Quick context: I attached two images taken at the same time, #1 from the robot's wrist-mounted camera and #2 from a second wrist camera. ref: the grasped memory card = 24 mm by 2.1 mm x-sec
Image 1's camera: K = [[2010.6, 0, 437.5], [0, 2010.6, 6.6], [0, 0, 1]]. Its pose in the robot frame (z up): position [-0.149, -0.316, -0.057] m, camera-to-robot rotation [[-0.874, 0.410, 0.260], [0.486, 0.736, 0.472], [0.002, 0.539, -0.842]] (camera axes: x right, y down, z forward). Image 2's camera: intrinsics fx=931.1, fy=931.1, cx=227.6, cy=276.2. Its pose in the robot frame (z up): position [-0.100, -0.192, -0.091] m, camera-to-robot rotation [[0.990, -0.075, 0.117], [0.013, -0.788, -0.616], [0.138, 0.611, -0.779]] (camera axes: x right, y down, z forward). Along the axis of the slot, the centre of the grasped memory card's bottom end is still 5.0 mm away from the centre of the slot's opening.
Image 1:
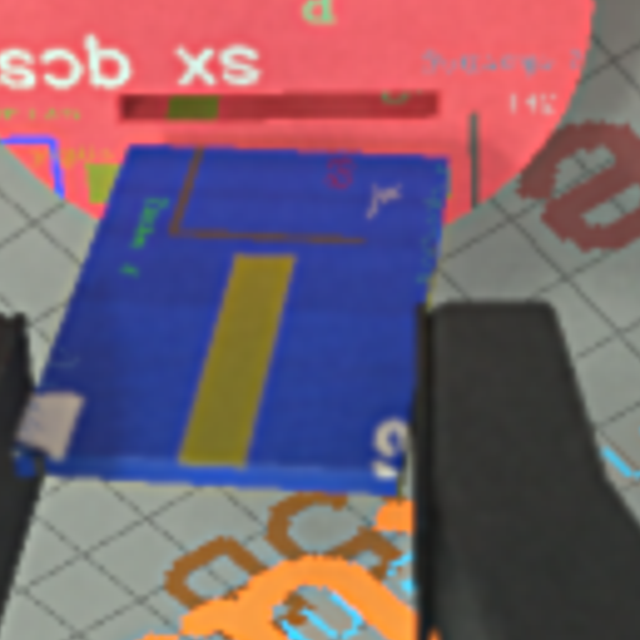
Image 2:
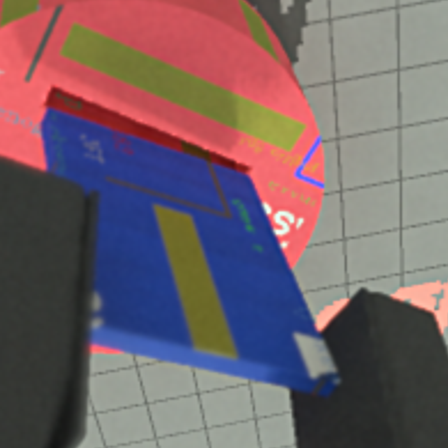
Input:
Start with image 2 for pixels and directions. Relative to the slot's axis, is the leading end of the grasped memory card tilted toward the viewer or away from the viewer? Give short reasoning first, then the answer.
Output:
If it were straight, the grasped memory card would be seen about 30° from end-on
It's seen about 34° from end-on
Its rear end leans 34 - 30 = 4° away from the viewer, so its leading end points toward the viewer
=> Toward
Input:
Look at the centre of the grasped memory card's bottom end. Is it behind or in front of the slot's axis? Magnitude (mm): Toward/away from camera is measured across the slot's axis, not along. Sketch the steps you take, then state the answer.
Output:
Image 2: leading end at [150, 150], slot at [150, 138]
Image 1: leading end at [289, 159], slot at [279, 108]
Let g be the gap along the axis, d the offset away from image 2's camera, and s the offset to the right in image 2
s ≈ -0.2 mm
In image 2 it looks 1.2 mm out along the axis: 0.49 g + 0.87 d = 1.2
In image 1 it looks 3.7 mm out along the axis: 0.58 g - 0.61 d + 0.54 s = 3.7
Solving: g = 5.0 mm, d = -1.5 mm
=> In front, 1.5 mm
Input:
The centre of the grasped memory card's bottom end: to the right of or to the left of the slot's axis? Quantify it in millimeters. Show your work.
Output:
Leading end at [150, 150], slot at [150, 138]
Gap along the axis ≈ 5.0 mm
Pushed straight in, it lands at [147, 127]
Its miss has a component of 2.2 px to the left
Scale that way ≈ 9.05 px/mm
Offset = 2.2 / 9.05 = 0.2 mm
=> Left, 0.2 mm
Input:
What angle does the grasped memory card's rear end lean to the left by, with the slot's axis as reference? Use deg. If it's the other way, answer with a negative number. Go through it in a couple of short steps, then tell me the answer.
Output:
Leading end at [150, 150]
30 mm back along its center line: [210, 346]
If it were straight, that would be at [177, 338]
The difference has a component of 31.4 px to the right
At about 12.28 px/mm, that's 31.4 / 12.28 = 2.6 mm
Its rear end leans asin(2.6 / 30) = 5° that way, so its leading end points to the left
=> -5
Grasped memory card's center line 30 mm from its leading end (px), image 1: [211, 452]
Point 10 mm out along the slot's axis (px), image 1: [270, 189]
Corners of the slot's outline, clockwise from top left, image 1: [117, 97], [439, 92], [439, 119], [120, 124]
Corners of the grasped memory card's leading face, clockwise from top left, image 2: [47, 105], [250, 175], [241, 189], [39, 123]
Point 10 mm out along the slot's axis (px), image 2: [158, 186]
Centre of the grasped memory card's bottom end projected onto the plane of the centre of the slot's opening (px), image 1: [293, 119]
